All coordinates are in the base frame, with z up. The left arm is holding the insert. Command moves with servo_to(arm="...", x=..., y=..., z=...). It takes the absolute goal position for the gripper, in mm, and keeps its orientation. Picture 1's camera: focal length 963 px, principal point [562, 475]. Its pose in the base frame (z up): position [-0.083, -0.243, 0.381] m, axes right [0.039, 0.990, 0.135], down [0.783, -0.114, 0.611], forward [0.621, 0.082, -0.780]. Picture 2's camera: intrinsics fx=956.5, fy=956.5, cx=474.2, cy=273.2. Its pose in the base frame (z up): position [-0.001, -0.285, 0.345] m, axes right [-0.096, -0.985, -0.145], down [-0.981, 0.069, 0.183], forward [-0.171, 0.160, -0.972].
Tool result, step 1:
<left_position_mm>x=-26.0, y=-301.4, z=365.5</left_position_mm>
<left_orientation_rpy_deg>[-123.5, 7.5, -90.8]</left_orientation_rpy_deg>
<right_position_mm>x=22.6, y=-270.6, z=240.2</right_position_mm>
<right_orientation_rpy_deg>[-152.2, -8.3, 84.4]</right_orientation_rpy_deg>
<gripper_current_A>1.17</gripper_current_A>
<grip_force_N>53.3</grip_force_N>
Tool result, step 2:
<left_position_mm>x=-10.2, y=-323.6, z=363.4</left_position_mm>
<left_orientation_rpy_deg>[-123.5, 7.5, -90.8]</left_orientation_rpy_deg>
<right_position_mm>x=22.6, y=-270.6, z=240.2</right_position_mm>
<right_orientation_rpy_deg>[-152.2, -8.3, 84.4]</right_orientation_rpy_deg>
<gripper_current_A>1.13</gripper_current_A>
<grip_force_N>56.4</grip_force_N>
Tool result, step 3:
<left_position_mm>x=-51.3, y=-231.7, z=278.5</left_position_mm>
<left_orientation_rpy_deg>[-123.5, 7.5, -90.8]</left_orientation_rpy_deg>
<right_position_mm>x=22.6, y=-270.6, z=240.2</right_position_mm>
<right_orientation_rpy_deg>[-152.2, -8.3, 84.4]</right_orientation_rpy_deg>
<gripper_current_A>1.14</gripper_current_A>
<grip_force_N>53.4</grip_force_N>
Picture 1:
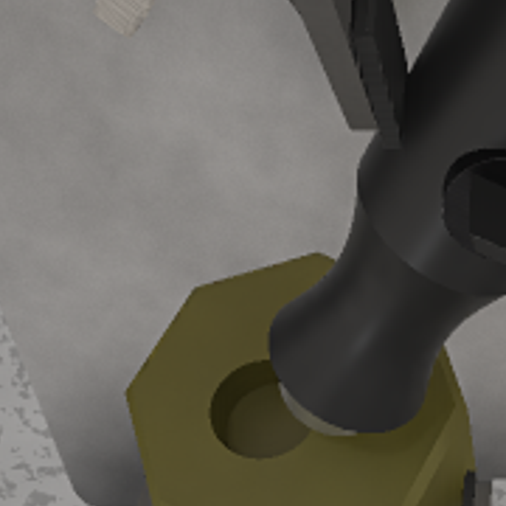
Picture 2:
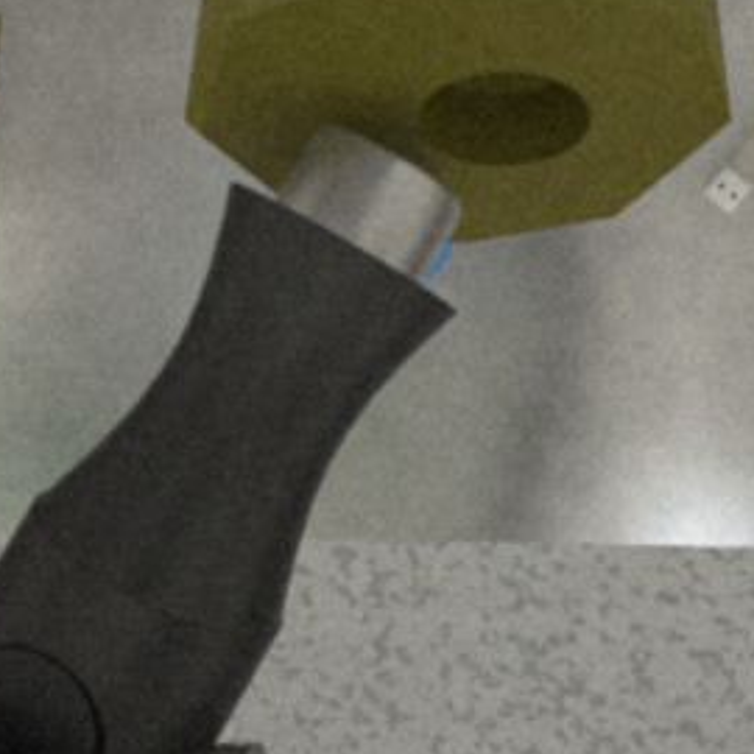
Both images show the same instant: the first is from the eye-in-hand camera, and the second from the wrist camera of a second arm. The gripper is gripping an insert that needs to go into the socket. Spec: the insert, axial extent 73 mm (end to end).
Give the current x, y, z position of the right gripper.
x=22.6, y=-270.6, z=240.2
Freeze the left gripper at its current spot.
servo_to(arm="left", x=-51.3, y=-231.7, z=278.5)
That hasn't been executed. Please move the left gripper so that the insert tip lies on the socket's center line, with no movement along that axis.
servo_to(arm="left", x=-51.6, y=-242.1, z=278.1)
